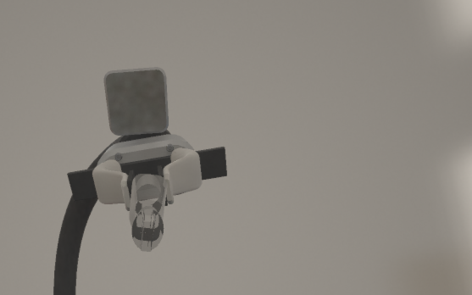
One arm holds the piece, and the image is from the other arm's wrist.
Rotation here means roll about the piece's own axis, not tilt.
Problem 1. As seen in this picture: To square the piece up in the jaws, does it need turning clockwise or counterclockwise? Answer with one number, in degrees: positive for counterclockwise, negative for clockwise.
16
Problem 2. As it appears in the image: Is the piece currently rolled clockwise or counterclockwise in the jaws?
clockwise
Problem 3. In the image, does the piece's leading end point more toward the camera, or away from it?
toward
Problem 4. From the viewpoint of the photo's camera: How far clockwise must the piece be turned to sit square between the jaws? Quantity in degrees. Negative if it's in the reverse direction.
-16
